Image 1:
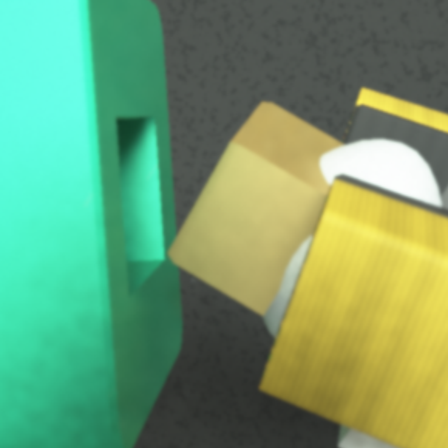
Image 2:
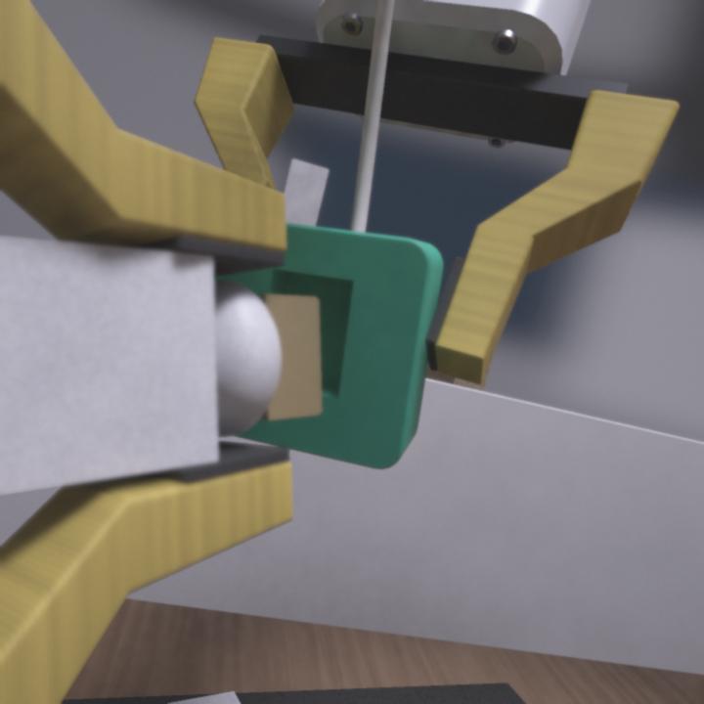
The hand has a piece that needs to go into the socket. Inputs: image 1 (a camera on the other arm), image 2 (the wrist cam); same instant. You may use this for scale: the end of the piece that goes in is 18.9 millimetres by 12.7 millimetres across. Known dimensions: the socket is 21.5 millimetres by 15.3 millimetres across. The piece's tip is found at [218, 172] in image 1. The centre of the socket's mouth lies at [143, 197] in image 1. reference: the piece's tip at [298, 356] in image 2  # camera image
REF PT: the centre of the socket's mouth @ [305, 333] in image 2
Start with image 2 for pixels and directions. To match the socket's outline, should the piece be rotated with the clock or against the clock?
with
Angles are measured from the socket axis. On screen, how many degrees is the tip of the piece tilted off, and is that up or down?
15°, down
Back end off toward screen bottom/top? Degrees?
Toward screen top, 15°
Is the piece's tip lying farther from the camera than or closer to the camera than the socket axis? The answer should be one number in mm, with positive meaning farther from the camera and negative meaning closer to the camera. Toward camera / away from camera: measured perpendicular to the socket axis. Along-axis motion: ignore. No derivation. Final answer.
-0.3
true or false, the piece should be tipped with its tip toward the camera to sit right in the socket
false
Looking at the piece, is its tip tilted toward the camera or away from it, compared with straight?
toward
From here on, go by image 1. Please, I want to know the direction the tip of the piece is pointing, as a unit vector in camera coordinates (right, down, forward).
[-0.86, -0.51, 0.06]
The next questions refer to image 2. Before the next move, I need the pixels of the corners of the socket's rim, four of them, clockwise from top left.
[272, 268], [353, 280], [338, 399], [260, 383]
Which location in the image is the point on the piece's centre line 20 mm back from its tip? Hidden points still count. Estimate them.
[187, 359]
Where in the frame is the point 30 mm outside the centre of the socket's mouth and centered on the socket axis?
[225, 357]
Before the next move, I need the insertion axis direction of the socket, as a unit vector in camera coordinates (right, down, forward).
[0.28, -0.13, 0.95]
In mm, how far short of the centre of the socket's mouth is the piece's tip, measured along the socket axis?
7.1 mm
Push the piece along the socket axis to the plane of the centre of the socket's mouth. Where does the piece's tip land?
[313, 350]
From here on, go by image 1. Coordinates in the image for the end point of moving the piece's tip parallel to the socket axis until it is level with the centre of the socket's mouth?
[146, 176]
